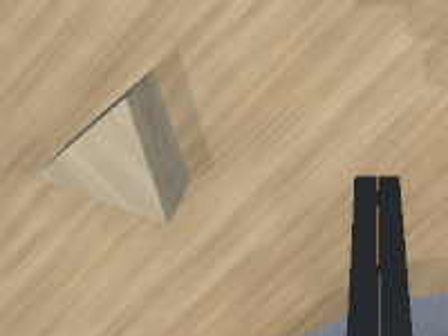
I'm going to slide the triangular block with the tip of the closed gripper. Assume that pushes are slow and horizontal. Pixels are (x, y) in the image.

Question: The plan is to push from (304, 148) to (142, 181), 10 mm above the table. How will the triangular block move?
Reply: It slides, and turns clockwise by about 35° (seen from above).
